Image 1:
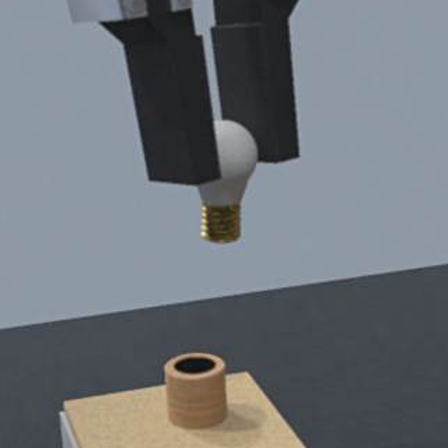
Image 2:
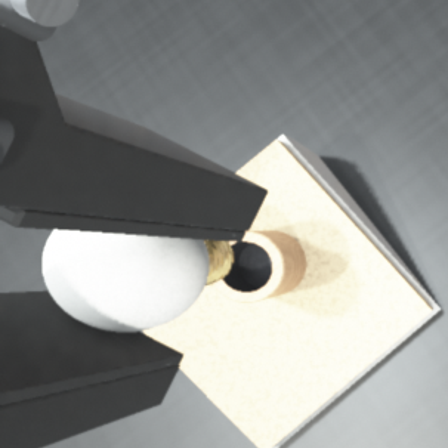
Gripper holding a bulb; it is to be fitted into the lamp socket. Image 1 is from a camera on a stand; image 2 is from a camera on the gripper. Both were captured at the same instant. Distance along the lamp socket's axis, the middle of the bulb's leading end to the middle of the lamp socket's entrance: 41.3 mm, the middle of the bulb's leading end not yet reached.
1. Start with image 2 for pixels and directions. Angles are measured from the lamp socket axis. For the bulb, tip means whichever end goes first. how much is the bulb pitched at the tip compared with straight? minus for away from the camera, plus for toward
-3°
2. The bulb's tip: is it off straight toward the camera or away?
Away, by 3°.
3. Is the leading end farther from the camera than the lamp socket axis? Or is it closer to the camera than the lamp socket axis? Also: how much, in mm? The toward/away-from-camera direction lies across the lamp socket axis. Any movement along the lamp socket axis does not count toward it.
closer, 9.3 mm
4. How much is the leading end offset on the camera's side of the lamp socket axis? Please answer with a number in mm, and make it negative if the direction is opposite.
9.3
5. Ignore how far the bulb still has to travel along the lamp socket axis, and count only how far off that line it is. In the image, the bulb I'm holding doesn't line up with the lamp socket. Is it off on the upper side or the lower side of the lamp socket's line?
upper
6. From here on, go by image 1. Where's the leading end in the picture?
(221, 236)
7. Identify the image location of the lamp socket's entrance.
(194, 365)
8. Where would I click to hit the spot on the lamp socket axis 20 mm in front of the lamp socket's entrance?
(191, 305)
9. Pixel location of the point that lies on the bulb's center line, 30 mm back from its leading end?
(221, 139)
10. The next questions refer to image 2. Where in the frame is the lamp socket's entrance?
(245, 267)
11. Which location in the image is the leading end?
(201, 255)
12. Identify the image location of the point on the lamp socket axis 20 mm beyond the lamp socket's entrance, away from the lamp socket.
(207, 272)
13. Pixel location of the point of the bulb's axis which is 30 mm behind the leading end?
(113, 267)
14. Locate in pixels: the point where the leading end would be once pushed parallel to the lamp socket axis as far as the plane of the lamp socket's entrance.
(281, 248)
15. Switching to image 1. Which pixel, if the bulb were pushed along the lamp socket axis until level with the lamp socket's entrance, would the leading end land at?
(227, 363)
